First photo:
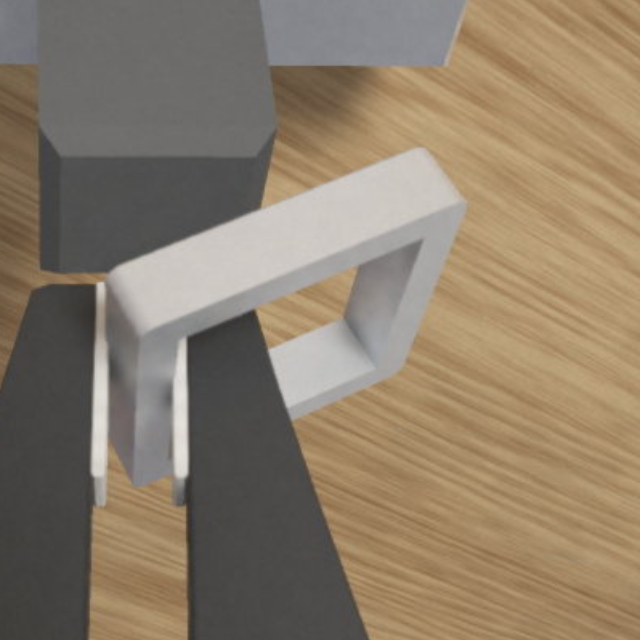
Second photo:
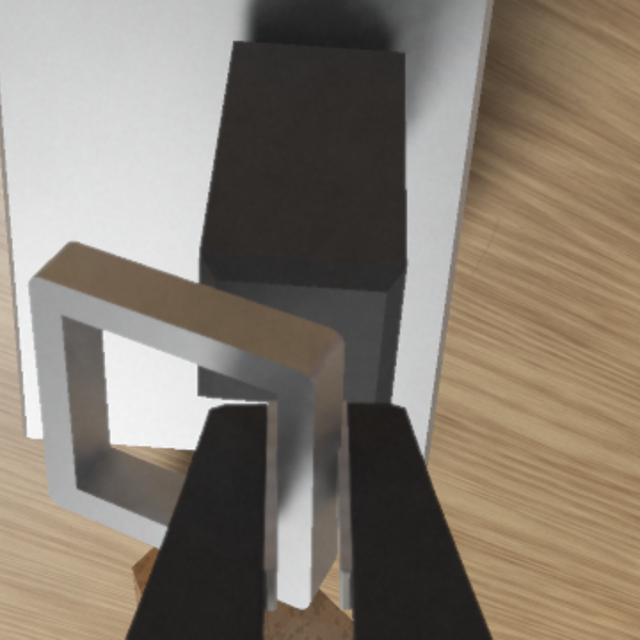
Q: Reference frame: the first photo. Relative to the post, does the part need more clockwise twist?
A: Yes.

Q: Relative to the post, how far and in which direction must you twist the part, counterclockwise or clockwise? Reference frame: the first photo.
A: Twist it 3.0° clockwise.

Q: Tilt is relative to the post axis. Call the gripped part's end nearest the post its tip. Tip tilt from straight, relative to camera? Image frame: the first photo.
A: 6.8° toward the camera.

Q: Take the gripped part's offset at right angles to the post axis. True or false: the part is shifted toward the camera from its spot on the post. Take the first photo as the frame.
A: False

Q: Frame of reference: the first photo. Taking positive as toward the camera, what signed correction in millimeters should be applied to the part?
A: +2.2 mm

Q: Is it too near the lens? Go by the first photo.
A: No

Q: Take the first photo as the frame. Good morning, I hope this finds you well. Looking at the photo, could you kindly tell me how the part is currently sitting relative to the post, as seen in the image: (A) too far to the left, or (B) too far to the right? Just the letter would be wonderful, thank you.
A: B

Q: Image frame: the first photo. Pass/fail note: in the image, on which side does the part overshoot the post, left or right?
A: Right

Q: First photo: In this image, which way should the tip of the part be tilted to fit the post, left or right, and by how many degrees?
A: Right, 22.8 degrees
